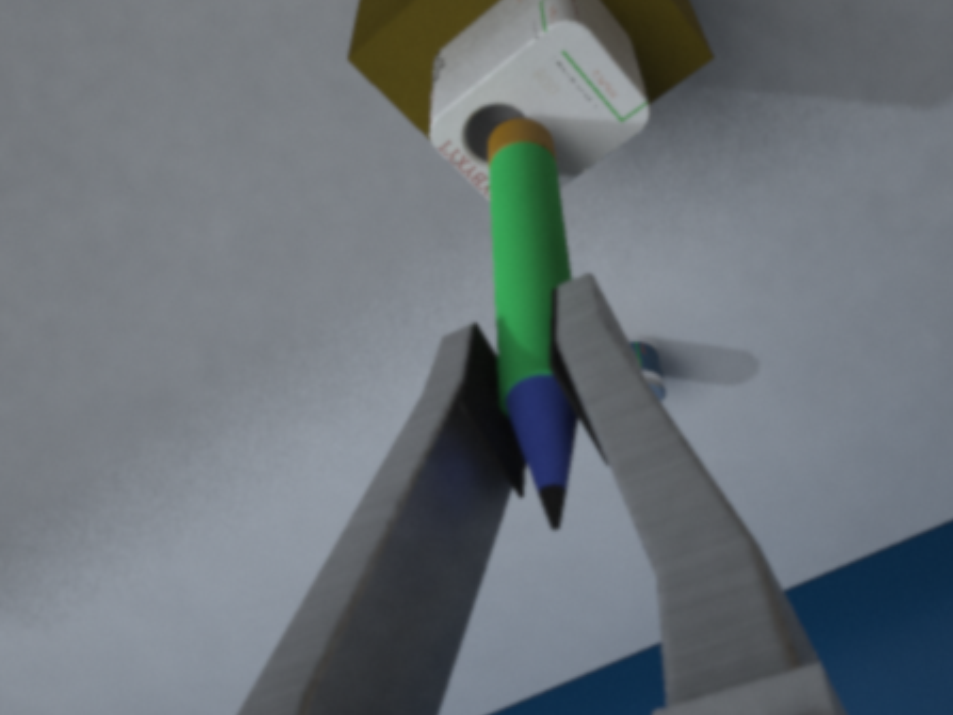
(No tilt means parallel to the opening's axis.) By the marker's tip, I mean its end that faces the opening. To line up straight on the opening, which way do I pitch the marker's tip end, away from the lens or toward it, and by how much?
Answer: Away from the lens, 3°
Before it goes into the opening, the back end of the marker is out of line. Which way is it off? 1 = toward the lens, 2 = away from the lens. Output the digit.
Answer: 2
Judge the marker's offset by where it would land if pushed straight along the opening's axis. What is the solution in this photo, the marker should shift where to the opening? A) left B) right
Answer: A
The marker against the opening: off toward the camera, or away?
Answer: away
